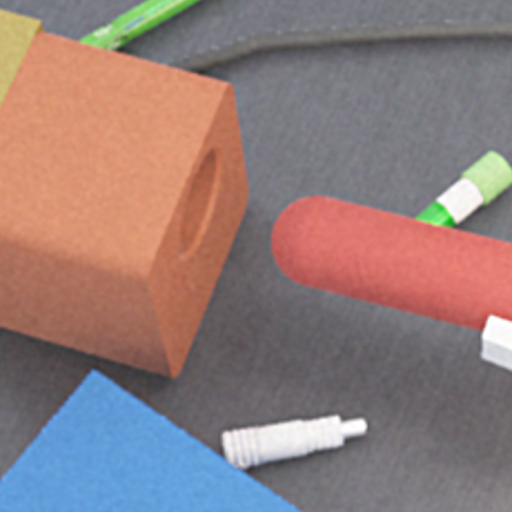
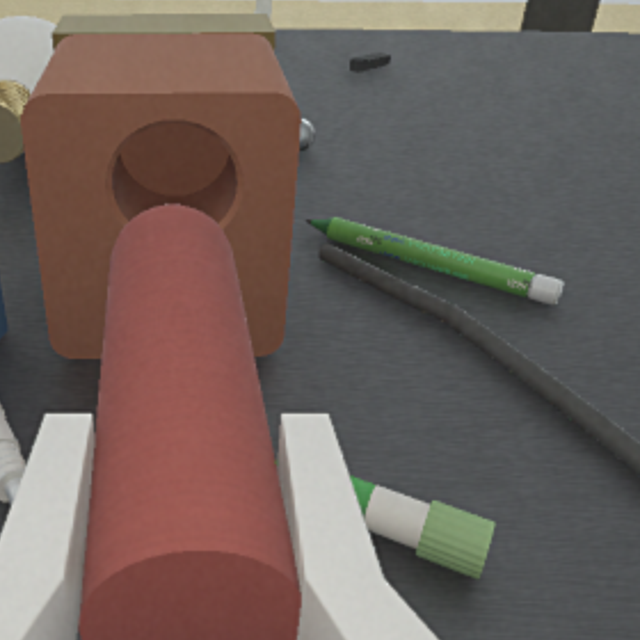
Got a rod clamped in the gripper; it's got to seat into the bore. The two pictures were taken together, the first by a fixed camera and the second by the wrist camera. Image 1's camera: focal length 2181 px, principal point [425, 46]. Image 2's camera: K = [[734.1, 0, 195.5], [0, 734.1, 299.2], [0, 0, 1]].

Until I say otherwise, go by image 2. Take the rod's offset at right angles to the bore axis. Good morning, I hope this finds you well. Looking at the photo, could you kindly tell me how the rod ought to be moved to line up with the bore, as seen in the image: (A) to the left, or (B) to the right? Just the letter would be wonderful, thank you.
B
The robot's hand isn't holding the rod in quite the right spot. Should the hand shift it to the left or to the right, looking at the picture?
It should shift it to the right.
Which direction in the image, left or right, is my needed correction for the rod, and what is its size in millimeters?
Right, 0.8 mm
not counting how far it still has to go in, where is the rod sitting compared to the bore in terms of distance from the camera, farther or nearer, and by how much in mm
farther, 2.5 mm
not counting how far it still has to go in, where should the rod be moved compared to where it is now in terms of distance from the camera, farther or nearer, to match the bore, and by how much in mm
nearer, 2.5 mm
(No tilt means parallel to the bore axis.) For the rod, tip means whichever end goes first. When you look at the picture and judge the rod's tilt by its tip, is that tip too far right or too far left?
The tip is too far left.
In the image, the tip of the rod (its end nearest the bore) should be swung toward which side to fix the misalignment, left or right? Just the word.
right
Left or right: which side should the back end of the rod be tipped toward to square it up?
Left
